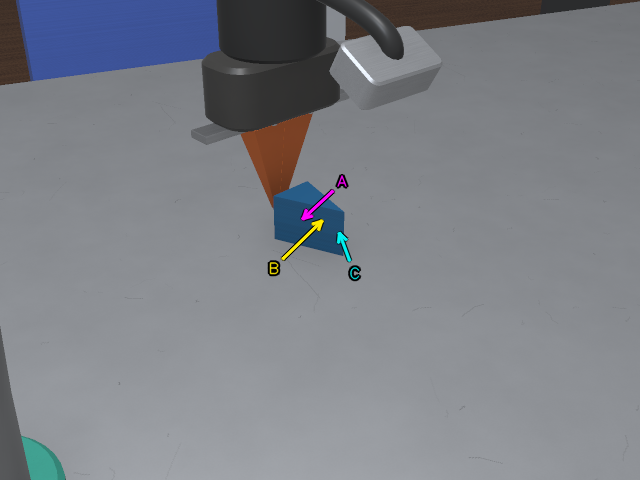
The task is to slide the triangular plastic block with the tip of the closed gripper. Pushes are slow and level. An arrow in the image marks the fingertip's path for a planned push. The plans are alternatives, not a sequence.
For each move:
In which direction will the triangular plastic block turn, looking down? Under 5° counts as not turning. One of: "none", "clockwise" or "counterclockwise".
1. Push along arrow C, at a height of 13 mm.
counterclockwise
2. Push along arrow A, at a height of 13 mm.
counterclockwise
